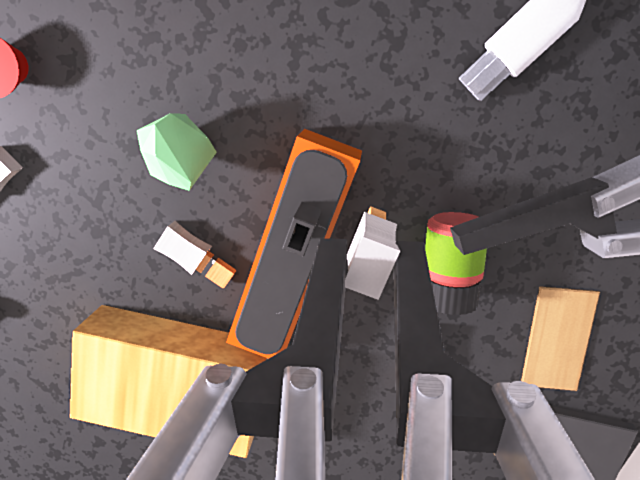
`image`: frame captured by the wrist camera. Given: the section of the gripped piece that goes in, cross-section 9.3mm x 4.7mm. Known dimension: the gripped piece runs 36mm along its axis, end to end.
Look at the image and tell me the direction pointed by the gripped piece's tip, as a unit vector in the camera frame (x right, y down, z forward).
[0.10, -0.33, 0.94]
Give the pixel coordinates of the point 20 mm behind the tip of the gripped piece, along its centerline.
x=371, y=245
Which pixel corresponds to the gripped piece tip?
x=372, y=222
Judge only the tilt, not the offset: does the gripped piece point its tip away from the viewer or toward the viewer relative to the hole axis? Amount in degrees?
0°
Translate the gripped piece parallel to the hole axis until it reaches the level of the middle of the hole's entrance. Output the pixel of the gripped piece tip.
x=373, y=196
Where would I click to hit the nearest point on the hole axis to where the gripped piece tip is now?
x=284, y=269
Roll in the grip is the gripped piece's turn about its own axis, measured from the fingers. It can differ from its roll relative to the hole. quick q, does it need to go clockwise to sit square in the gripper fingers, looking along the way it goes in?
no
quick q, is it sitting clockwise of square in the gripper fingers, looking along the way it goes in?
yes
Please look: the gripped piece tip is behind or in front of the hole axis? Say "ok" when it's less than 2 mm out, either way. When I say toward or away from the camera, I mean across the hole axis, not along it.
In front
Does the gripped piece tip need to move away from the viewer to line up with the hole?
Yes
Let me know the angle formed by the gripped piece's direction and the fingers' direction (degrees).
17
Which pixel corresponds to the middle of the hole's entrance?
x=298, y=237
